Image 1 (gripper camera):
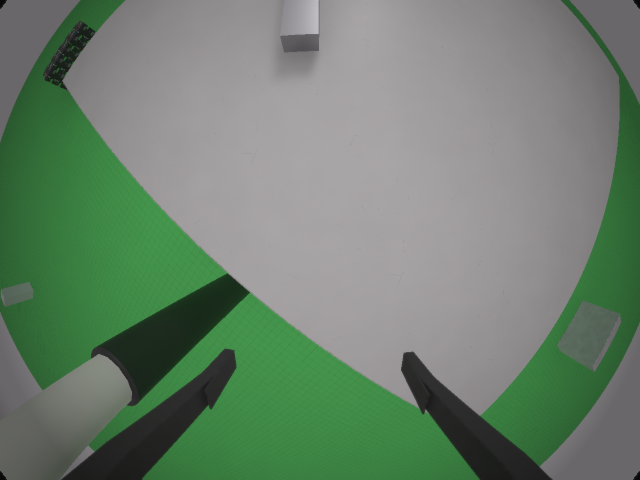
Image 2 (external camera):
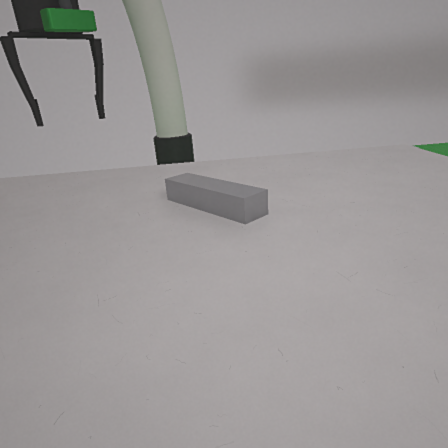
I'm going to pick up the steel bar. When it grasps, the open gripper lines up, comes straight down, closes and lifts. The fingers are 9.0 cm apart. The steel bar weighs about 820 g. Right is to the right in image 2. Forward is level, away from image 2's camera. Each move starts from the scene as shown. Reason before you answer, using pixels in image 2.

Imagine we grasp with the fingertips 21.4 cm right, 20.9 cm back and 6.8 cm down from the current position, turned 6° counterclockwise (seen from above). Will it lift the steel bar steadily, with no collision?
Open fingertips: (175, 207) and (234, 184)
Their height above the table: 1.5 cm
Way in: clear.
The fingers overlap it by 1.1 cm from their tips.
Width at the pads: 3.3 cm
Once gripped, the pads press on it head-on.
Weight: about 820 g
Center of mass: (212, 195), 0.1 cm horizontally from the middle of where it's gripped
The pads can hold that.
Answer: Yes.

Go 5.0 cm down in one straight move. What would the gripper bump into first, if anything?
Path of the gripper's tip: (73, 122) to (80, 154)
Height above the table: 8.3 cm to 3.3 cm
Nothing is in the way.
Answer: Nothing
